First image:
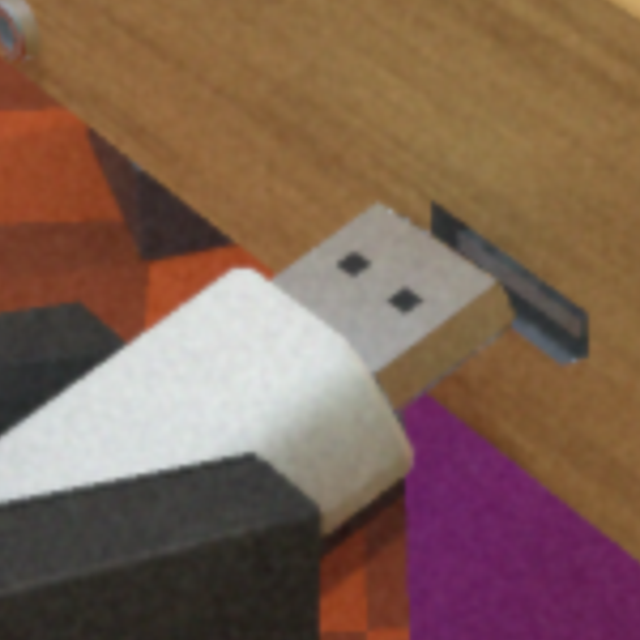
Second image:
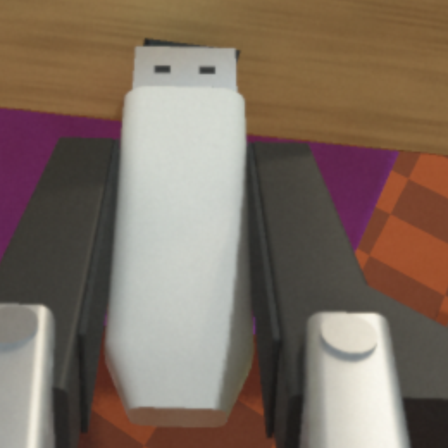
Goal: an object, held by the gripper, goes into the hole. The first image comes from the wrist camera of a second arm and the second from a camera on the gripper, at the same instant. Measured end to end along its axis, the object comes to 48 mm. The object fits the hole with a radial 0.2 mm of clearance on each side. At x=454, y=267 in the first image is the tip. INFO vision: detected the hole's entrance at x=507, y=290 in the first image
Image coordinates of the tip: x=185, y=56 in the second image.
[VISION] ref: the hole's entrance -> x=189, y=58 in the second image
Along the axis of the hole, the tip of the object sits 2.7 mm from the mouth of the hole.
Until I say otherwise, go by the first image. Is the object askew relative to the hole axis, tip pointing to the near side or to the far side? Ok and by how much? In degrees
near side, 16 degrees

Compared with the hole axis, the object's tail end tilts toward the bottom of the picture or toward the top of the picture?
down

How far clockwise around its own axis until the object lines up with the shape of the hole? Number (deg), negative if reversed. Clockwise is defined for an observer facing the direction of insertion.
13

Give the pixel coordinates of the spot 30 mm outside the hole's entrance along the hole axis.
x=58, y=504

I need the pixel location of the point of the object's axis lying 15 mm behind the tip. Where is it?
x=242, y=425

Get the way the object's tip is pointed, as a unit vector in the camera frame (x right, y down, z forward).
[0.77, -0.56, 0.32]

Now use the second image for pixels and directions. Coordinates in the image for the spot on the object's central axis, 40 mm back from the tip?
x=179, y=336

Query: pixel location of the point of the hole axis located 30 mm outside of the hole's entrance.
x=222, y=199

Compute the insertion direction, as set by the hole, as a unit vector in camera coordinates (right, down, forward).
[-0.11, -0.50, 0.86]

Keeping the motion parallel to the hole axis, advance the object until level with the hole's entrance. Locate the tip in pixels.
x=183, y=45

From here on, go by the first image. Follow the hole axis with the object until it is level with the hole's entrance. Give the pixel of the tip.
x=492, y=250

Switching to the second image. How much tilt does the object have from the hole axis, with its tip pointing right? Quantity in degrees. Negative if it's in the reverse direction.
11

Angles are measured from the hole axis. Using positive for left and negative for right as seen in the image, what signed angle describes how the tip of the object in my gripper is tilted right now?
-11°

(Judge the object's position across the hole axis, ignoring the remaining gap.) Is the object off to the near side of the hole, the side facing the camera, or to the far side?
near

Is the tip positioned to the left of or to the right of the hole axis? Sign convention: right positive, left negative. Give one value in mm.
-0.5
